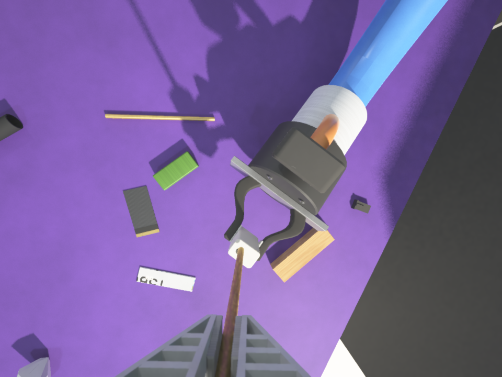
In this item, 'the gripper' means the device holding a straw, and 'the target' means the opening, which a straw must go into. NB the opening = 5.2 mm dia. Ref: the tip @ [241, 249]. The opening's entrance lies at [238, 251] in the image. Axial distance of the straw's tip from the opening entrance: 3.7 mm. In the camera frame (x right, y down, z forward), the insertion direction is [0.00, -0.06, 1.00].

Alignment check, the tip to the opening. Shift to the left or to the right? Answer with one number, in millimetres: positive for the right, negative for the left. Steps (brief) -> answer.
Tip at [241, 249], opening at [238, 251]
Gap along the axis ≈ 3.7 mm
Pushed straight in, it lands at [241, 248]
Its miss has a component of 1.8 px to the right
Scale that way ≈ 1.31 px/mm
Offset = 1.8 / 1.31 = 1.4 mm
Final answer: -1.4
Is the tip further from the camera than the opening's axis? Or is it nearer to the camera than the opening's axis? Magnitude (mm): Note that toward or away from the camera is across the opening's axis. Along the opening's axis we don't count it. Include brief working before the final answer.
Tip at [241, 249], opening at [238, 251]
Gap along the axis ≈ 3.7 mm
Pushed straight in, it lands at [241, 248]
Its miss has a component of 3.5 px nearer to the camera
Scale that way ≈ 1.29 px/mm
Offset = 3.5 / 1.29 = 2.7 mm
Final answer: Nearer, 2.7 mm
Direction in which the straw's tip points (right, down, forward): [0.00, -0.06, 1.00]
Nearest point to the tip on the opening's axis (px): [238, 253]
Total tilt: 0°
